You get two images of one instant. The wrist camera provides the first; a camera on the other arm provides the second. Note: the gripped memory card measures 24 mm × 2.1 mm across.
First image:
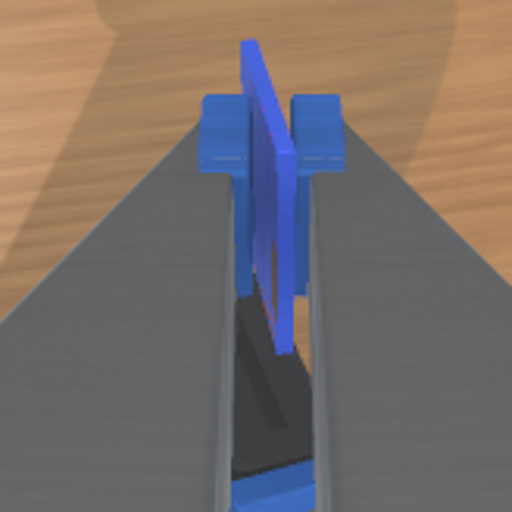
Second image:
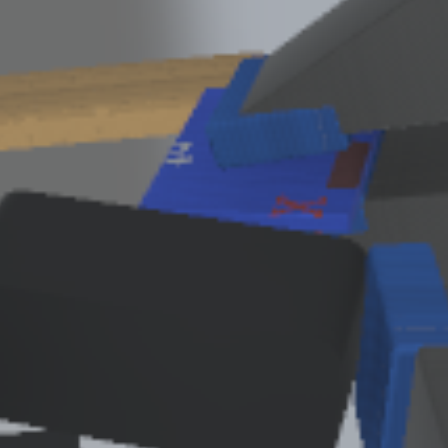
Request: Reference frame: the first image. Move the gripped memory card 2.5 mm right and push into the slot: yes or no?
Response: No. That move goes the wrong way. Roll the gripped memory card 7° counterclockwise, as seen from its back end. Move the gripped memory card 2.5 mm left. Then slide it straight in.
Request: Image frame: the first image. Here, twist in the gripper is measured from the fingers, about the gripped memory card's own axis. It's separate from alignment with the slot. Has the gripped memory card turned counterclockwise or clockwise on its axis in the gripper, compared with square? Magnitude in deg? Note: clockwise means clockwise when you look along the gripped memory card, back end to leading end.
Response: 11° counterclockwise
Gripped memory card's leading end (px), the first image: (267, 289)
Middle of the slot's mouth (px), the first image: (252, 365)
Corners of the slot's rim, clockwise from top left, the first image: (220, 310), (236, 306), (288, 426), (270, 431)
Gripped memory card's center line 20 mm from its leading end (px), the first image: (266, 172)
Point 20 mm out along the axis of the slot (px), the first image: (248, 267)
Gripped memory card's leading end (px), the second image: (241, 221)
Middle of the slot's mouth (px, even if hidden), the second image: (200, 281)
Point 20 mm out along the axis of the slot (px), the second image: (246, 181)
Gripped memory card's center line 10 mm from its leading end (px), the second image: (260, 177)
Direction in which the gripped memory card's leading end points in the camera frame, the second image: [-0.30, 0.50, -0.82]
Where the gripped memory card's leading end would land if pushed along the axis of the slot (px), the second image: (205, 302)
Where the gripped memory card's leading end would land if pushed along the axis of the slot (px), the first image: (269, 364)
